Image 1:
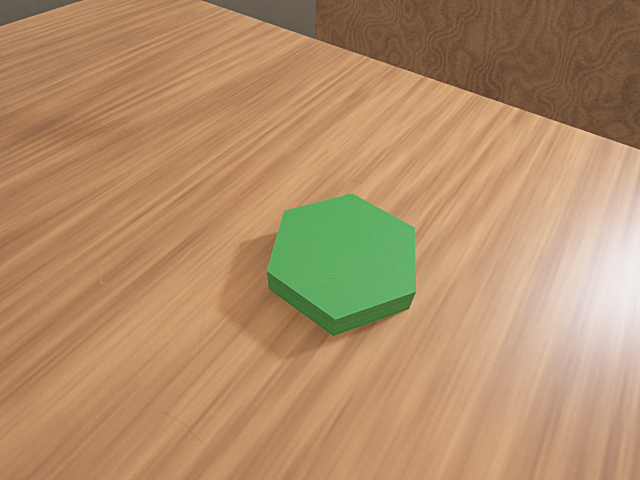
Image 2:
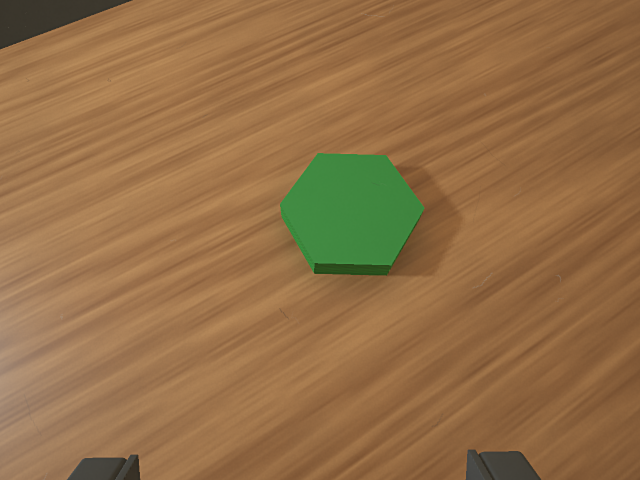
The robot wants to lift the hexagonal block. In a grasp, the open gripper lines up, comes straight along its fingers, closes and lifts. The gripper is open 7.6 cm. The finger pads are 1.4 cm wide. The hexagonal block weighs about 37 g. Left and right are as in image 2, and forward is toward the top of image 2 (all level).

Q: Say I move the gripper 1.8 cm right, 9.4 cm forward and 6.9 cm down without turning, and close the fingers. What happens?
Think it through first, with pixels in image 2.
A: Open fingertips: (265, 240) and (431, 239)
Their height above the table: 1.4 cm
Way in: clear.
The fingers overlap it by 0.4 cm from their tips.
They meet a corner or a slope.
That's too steep for friction to hold.
Answer: It slips out of the fingers as they lift.
